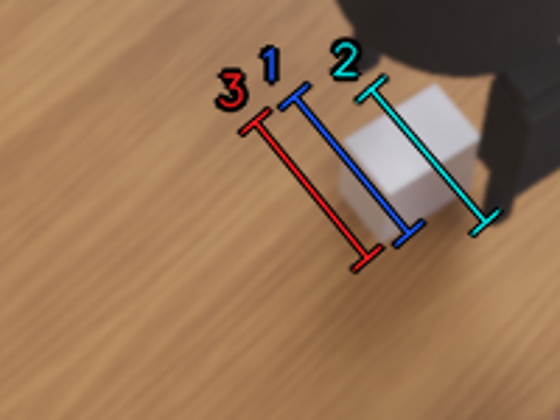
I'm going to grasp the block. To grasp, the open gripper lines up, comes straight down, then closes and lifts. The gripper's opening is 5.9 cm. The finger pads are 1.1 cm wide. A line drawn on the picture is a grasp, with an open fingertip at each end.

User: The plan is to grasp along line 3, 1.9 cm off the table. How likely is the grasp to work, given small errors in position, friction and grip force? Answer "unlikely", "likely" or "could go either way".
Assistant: unlikely
